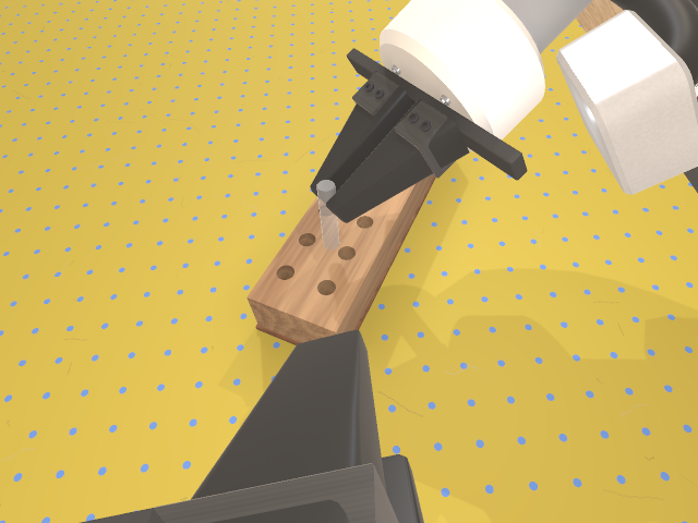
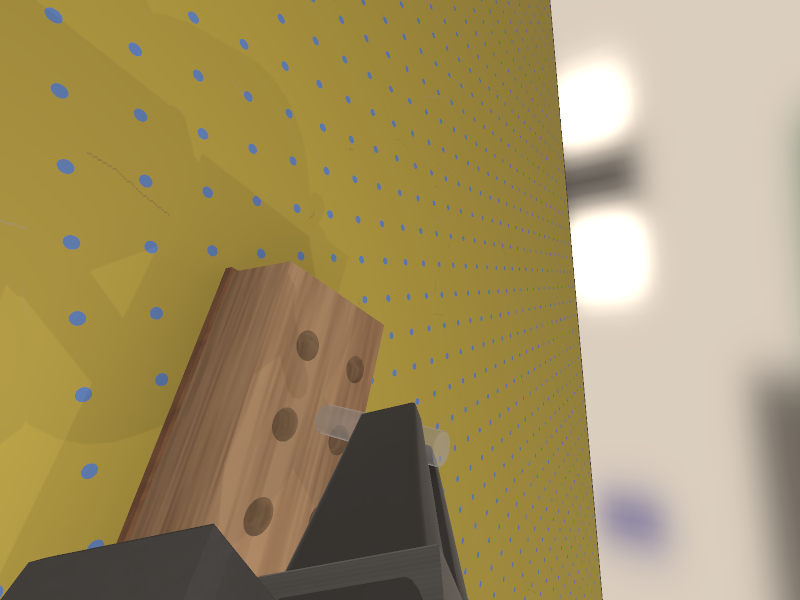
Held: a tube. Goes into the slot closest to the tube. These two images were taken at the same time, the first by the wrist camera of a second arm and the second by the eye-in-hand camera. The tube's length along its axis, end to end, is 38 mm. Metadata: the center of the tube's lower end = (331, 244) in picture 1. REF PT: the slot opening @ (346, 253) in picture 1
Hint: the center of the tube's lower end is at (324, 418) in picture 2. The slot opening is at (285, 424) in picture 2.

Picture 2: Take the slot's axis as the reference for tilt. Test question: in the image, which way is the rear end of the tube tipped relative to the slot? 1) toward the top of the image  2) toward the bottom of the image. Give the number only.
2

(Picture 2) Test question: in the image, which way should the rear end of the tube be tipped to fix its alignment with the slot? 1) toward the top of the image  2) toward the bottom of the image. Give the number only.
1

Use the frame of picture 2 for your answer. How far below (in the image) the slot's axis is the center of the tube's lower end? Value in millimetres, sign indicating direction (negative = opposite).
-2.8

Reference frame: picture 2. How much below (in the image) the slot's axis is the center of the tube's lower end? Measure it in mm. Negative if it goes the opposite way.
-2.8

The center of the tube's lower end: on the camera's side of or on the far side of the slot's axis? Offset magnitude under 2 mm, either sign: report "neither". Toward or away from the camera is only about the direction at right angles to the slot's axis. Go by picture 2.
Far side

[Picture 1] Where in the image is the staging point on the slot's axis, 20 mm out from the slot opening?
(344, 227)

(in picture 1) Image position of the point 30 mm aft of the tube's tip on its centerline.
(327, 198)

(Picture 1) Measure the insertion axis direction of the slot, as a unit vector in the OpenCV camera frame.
[0.04, 0.60, 0.80]

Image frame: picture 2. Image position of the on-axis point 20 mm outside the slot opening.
(338, 431)

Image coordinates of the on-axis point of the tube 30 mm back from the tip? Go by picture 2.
(413, 441)

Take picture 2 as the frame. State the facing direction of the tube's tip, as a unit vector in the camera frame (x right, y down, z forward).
[-0.82, -0.03, 0.57]

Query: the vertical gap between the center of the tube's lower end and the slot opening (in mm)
7.9 mm

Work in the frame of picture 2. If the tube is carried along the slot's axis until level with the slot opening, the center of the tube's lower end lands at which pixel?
(304, 416)

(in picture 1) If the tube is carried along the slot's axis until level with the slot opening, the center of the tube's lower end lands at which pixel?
(332, 254)
